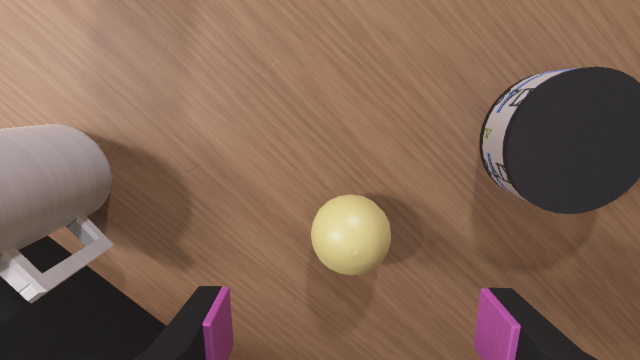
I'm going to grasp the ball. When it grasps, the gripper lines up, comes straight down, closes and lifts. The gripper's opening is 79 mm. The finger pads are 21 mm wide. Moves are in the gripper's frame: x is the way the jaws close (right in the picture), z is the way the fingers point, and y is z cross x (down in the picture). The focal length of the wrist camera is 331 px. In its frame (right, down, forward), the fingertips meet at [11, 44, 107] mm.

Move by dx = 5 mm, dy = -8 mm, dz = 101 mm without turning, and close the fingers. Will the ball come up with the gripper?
No
